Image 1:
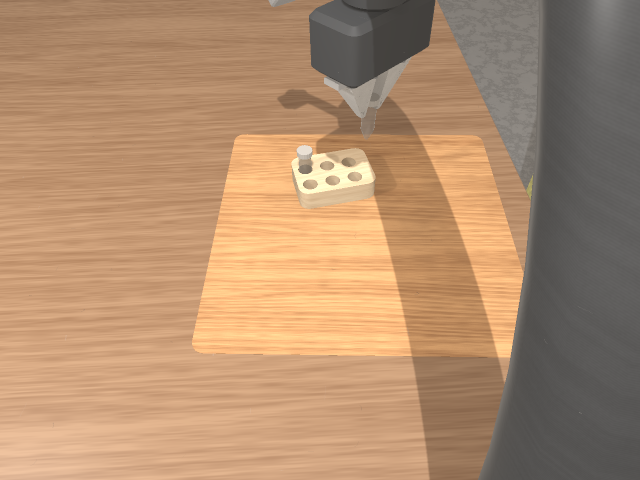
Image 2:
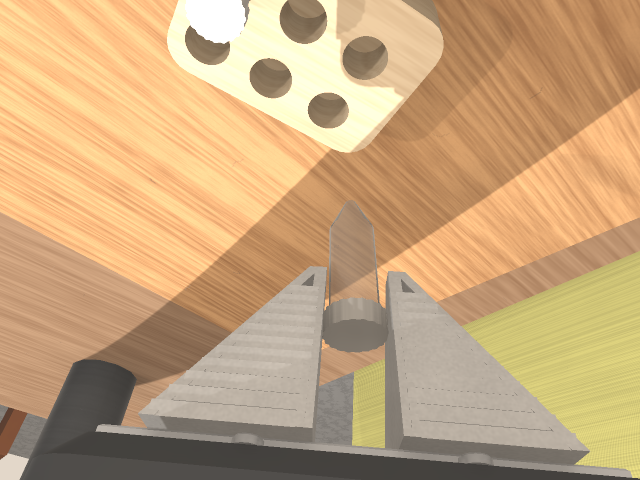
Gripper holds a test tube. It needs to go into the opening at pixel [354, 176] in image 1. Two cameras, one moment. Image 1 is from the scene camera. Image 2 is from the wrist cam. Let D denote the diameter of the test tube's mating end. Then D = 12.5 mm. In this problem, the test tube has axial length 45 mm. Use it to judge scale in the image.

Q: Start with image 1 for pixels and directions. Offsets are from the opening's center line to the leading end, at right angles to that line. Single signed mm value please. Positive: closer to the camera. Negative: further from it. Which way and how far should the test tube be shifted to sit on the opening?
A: 5
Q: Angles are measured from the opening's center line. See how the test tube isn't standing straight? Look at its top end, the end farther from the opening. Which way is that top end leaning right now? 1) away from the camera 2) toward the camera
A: 1
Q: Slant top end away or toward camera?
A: toward
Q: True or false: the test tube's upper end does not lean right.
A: false
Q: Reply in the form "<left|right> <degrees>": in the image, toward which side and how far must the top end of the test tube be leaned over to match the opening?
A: left 2
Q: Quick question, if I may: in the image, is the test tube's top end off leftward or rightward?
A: It is off 2° rightward.
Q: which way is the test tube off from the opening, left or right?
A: right
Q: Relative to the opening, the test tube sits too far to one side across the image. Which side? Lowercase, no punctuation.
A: right
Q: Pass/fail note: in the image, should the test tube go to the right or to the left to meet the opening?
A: To the left
